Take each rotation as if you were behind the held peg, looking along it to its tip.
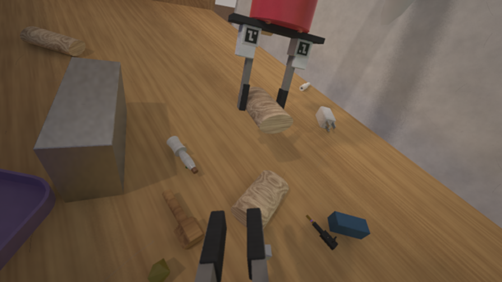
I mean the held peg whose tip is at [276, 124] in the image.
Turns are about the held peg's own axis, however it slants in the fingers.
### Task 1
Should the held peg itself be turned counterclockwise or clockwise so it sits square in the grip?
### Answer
counterclockwise
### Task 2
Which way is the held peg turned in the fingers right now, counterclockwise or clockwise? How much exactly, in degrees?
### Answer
8 degrees clockwise
